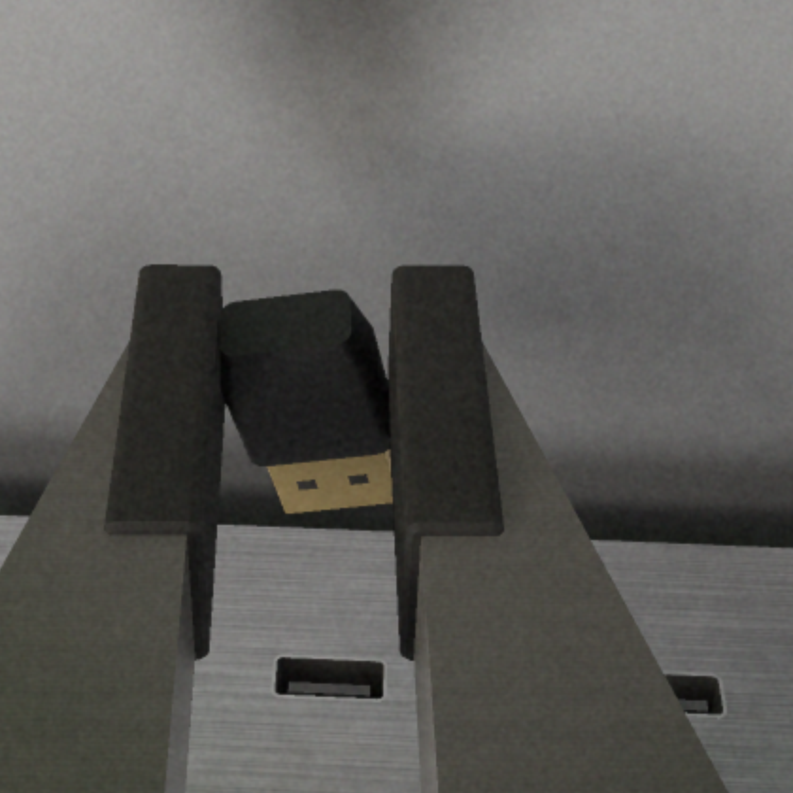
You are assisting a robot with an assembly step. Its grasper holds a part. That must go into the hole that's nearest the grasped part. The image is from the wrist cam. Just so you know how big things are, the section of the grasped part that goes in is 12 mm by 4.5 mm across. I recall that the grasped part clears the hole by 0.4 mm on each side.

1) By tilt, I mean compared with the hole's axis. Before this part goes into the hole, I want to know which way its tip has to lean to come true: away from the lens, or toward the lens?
Toward the lens

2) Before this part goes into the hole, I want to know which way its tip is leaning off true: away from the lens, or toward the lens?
Away from the lens

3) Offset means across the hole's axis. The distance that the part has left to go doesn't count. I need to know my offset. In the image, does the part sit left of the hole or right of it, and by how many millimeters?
Right of it, 1.0 mm

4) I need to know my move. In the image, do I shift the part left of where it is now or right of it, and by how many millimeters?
Left of it, 1.0 mm

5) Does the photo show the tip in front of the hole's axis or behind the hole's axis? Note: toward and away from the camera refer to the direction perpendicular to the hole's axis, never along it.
in front

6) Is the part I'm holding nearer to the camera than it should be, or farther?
It's nearer than it should be.

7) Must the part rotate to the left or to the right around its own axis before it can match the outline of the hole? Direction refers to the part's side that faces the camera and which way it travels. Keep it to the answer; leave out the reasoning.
left

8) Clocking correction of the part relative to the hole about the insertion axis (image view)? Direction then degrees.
CW 3 deg
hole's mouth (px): [329, 678]
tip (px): [341, 490]
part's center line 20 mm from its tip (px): [307, 387]
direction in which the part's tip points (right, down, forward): [0.18, 0.63, 0.76]
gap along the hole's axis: 0.0339 m
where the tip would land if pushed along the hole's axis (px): [338, 687]
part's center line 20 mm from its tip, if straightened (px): [343, 349]
